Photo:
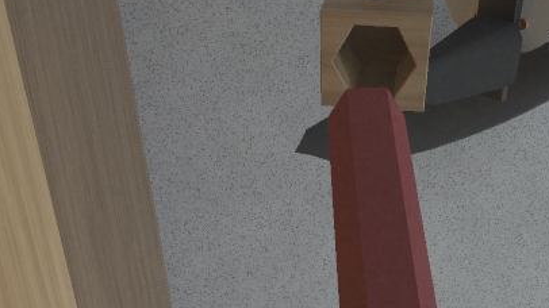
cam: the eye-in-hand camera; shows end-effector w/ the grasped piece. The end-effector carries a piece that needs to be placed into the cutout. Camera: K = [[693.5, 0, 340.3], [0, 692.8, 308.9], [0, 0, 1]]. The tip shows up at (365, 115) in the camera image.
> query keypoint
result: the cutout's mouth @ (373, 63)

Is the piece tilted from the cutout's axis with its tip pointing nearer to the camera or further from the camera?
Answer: nearer

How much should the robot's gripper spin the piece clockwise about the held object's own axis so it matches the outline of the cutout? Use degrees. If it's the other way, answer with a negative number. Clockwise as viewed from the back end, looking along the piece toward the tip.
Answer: 0

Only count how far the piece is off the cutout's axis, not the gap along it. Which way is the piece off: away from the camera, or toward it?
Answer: away

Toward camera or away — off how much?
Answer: 6.0 mm away from the camera.

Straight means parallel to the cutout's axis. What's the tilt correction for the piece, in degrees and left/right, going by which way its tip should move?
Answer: 11° right

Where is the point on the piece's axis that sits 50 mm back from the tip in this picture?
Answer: (380, 239)

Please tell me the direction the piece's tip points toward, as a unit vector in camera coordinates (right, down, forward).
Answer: [-0.05, -0.79, 0.60]

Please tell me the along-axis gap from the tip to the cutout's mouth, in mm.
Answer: 25.2 mm

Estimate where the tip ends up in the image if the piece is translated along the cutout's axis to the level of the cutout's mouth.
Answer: (372, 82)

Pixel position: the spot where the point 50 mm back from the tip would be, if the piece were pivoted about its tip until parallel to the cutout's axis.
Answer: (348, 204)
